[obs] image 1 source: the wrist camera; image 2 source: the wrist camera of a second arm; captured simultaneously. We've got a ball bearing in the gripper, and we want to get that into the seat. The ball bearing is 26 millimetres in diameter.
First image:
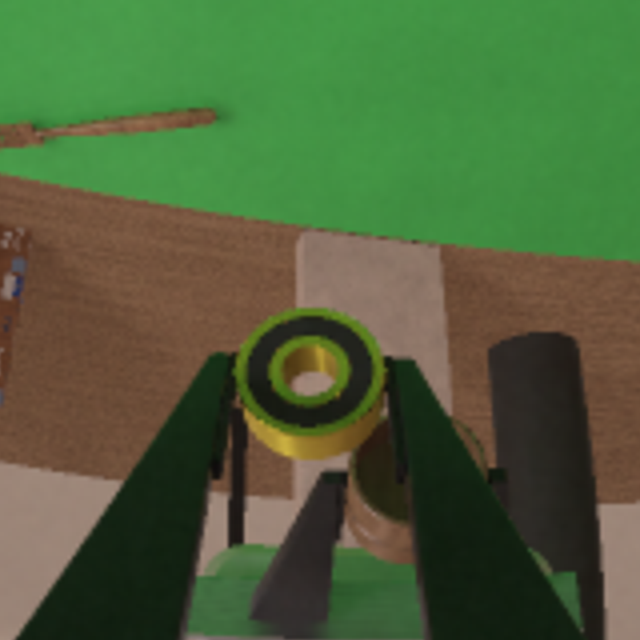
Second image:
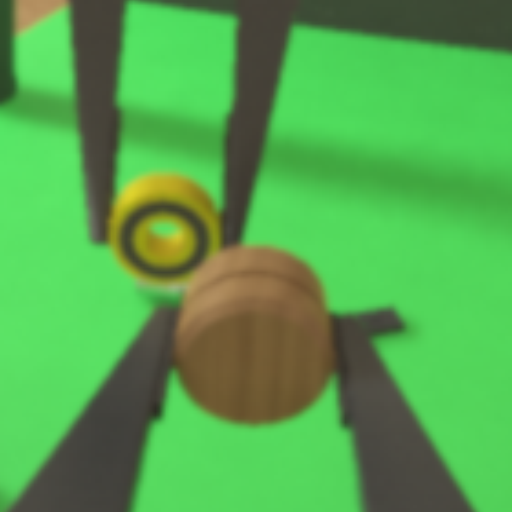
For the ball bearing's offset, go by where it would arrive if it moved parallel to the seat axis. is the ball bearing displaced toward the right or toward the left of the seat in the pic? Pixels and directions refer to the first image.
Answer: toward the left

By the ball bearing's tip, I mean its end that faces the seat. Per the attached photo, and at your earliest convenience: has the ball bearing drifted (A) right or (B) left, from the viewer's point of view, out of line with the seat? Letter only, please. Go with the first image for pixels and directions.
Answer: B

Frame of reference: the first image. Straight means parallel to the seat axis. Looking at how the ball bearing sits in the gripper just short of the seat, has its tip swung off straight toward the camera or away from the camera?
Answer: Its tip has swung 5° away from the camera.

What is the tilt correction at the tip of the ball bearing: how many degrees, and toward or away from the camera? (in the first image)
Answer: 5° toward the camera
